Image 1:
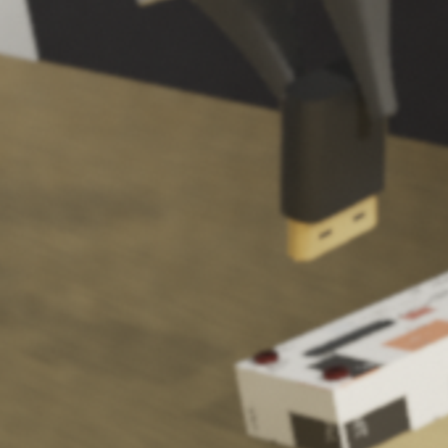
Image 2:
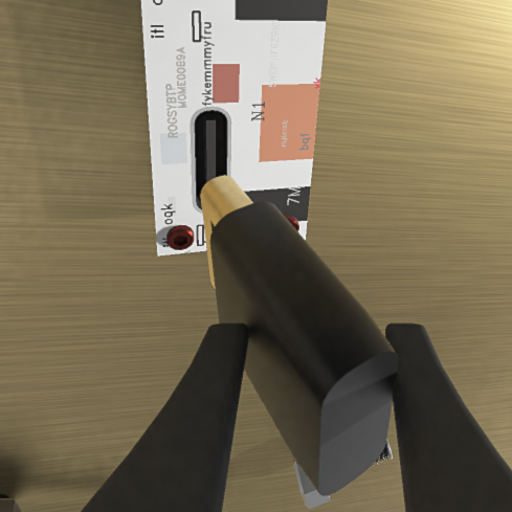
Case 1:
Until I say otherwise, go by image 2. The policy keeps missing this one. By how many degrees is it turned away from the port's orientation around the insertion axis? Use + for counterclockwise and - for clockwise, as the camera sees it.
5°
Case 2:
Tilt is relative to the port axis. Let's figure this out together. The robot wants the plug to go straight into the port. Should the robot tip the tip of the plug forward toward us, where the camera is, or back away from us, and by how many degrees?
Back away from us, 4 degrees.
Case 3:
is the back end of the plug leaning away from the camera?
yes
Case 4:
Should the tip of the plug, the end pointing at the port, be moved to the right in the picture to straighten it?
Yes
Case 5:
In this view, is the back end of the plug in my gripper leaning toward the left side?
No
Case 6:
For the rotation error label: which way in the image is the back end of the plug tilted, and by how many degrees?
Right, 18°
